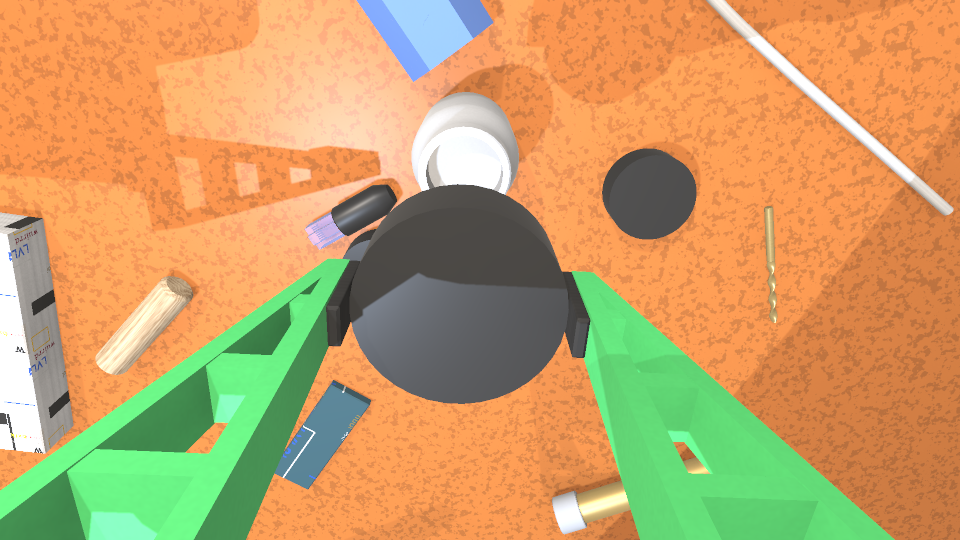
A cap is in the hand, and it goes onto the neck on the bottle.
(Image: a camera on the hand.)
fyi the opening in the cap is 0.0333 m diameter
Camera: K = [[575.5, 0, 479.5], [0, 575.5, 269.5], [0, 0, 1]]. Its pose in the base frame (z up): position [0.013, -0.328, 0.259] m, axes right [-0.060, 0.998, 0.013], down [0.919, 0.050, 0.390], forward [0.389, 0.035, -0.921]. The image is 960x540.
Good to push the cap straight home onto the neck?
Yes. It's lined up and straight, so slide it straight on.
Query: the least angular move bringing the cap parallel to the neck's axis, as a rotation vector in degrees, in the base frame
[0, 0, 0]
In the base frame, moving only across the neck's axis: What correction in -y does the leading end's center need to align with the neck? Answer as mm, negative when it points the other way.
0
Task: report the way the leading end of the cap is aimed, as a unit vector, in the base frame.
[0.00, 0.00, -1.00]
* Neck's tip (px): (464, 174)
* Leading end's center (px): (460, 277)
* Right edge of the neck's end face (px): (509, 174)
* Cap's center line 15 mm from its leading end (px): (459, 312)
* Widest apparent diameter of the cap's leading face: 192 px
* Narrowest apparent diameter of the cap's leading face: 175 px
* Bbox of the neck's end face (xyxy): [419, 129, 509, 217]
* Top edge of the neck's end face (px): (464, 129)
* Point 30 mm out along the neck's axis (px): (463, 199)
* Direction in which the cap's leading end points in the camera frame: [-0.02, -0.39, 0.92]
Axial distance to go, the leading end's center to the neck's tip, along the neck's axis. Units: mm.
Hard to tell when looking along the axis: probably 81 to 102 mm. A look from the side would help.
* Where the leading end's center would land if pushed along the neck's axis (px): (465, 173)
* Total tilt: 0°
